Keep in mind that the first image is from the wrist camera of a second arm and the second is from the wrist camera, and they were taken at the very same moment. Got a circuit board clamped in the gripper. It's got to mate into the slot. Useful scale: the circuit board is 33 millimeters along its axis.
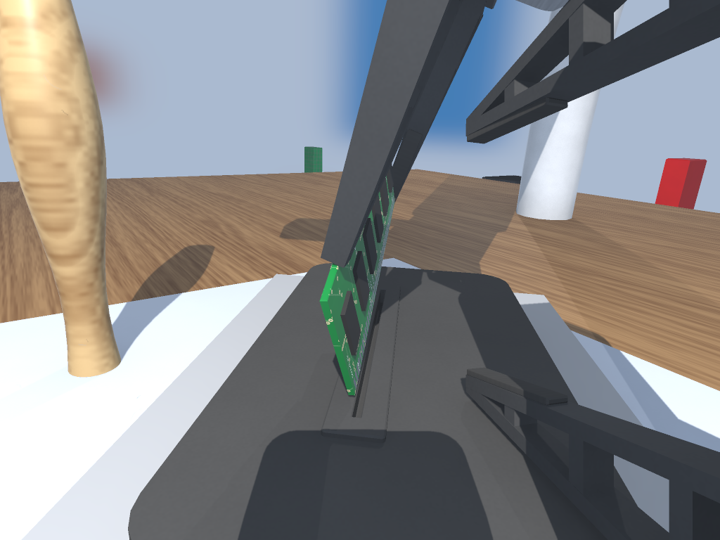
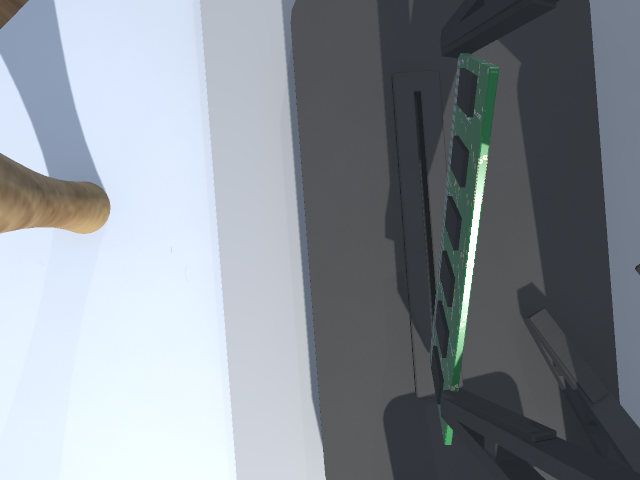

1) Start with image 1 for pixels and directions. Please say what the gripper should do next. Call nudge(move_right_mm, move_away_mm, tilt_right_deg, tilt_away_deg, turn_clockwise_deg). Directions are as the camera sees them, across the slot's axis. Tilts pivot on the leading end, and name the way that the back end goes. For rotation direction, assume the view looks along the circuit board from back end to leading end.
nudge(-0.1, -2.0, 10, 24, -4)
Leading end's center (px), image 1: (376, 277)
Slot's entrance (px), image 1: (373, 334)
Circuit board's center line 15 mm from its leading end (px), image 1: (370, 238)
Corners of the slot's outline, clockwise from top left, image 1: (380, 290), (385, 290), (361, 412), (353, 411)
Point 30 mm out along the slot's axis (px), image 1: (378, 243)
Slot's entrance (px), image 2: (428, 234)
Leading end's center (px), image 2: (445, 225)
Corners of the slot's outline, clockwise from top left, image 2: (414, 97), (421, 96), (442, 371), (435, 371)
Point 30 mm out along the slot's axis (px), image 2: (459, 232)
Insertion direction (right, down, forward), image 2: [-0.03, 0.00, 1.00]
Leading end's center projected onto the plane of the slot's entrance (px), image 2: (427, 227)
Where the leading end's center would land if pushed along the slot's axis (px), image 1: (373, 332)
